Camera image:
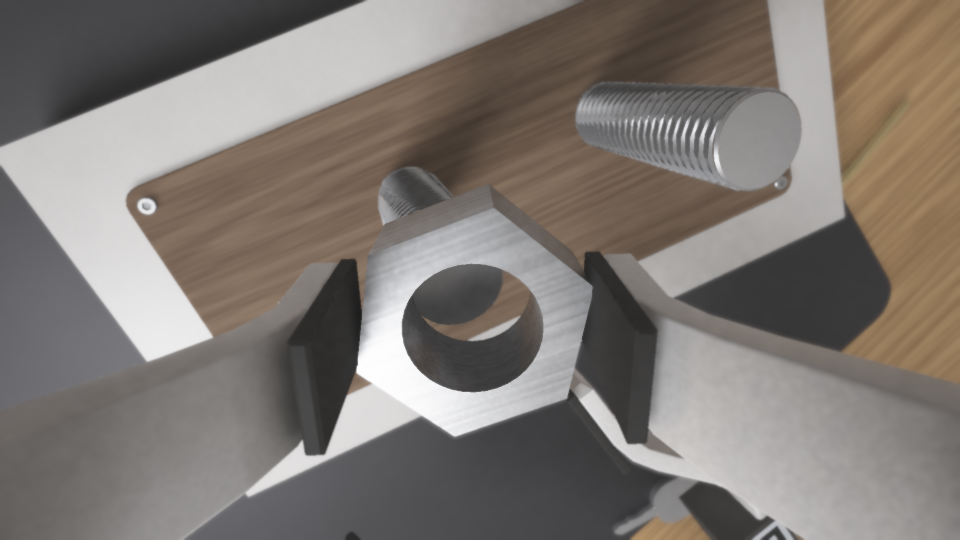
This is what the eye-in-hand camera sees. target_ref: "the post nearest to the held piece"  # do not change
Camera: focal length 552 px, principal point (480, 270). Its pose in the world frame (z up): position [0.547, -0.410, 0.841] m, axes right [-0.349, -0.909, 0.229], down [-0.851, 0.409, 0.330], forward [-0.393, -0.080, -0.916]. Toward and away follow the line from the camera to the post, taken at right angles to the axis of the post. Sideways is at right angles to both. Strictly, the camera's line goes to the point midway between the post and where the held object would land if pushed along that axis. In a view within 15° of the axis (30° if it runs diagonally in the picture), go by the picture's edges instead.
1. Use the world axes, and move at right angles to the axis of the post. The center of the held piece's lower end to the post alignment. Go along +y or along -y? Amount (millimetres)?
2.0 mm +y
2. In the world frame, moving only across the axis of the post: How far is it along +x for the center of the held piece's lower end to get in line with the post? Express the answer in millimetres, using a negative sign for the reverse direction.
0.6
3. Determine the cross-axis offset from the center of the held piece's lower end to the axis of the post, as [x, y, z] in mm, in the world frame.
[0.6, 2.0, 0.0]
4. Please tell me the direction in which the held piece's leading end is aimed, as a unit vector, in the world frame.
[-0.07, -0.19, -0.98]
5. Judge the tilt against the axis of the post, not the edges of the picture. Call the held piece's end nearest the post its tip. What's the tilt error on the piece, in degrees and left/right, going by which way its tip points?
11° right
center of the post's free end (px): (454, 279)
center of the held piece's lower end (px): (471, 287)
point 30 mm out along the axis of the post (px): (496, 357)
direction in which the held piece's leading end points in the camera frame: [-0.03, -0.34, 0.94]
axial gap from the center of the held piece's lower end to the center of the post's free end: 5.1 mm
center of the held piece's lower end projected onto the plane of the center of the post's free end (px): (465, 277)
